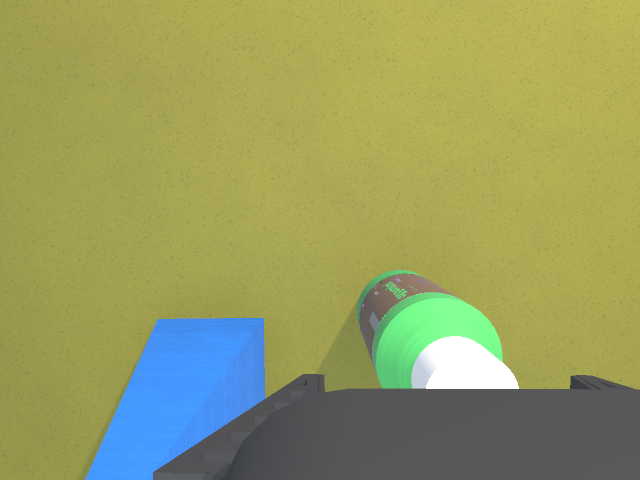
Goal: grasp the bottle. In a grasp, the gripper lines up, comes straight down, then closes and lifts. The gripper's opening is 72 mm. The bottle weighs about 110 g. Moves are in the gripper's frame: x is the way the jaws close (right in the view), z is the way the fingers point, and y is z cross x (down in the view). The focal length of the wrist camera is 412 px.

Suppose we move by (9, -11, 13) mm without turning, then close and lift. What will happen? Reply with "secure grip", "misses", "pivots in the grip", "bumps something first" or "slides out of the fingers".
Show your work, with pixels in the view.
Open fingertips: (352, 336) and (574, 337)
Their height above the table: 92 mm
Way in: clear.
The fingers overlap it by 15 mm from their tips.
They meet a corner or a slope.
That's too steep for friction to hold.
Answer: slides out of the fingers

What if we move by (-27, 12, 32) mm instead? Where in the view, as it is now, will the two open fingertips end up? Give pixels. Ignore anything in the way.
(251, 380) and (444, 381)

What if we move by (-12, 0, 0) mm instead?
(281, 385) and (527, 386)
